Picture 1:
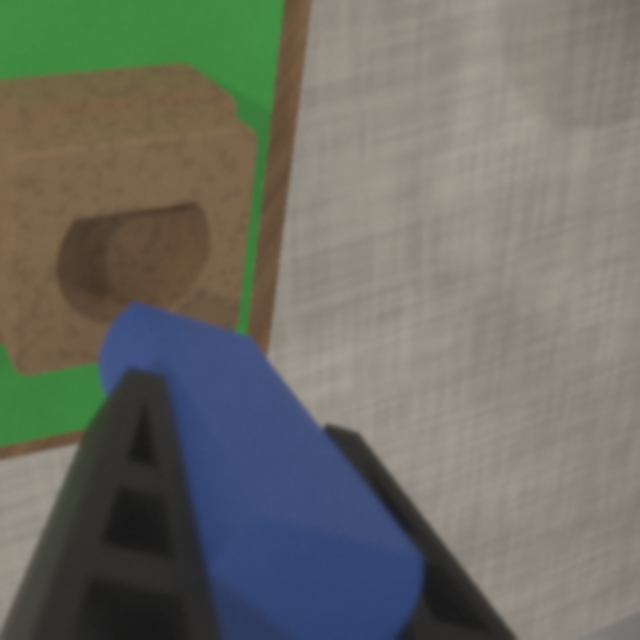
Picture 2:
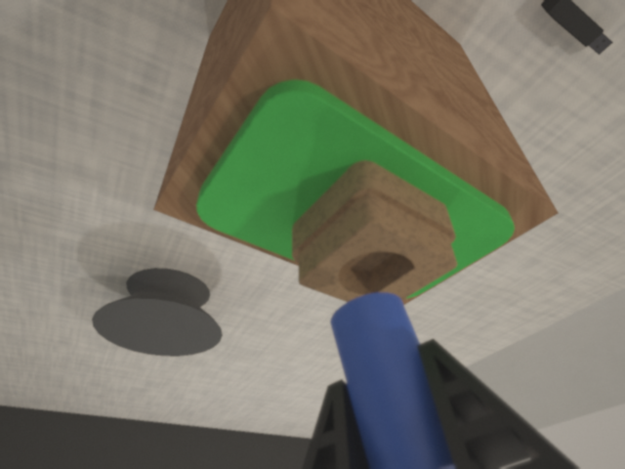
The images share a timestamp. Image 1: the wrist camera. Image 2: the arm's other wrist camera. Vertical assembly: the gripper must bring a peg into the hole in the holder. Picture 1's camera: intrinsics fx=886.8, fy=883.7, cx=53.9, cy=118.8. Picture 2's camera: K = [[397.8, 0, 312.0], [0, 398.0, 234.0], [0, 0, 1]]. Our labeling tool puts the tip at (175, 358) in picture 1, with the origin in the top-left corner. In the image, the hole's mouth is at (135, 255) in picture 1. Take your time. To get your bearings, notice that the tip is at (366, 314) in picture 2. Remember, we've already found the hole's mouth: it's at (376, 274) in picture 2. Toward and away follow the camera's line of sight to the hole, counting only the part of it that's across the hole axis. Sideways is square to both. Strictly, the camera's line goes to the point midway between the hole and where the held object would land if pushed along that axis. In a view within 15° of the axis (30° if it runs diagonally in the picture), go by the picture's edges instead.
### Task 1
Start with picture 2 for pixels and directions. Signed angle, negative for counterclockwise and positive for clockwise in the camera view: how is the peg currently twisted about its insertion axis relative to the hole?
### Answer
23°
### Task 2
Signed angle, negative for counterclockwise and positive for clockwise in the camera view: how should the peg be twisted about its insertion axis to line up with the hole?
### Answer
-23°
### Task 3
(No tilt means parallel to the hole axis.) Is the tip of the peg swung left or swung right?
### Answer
It's swung left.
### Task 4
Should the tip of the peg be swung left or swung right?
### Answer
It should be swung right.
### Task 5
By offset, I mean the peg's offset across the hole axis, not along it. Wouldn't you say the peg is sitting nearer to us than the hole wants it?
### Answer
Yes
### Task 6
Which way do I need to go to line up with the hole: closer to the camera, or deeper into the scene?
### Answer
Deeper into the scene.
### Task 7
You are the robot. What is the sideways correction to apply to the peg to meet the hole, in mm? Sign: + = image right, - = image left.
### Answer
+4 mm
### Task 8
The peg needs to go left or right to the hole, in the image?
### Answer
Right
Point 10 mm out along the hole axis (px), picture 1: (164, 295)
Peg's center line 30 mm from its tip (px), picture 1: (272, 524)
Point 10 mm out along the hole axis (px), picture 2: (381, 304)
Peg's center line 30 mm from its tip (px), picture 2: (408, 435)
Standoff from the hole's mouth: 15 mm
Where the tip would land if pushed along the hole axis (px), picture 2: (360, 268)
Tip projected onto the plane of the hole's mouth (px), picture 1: (132, 293)
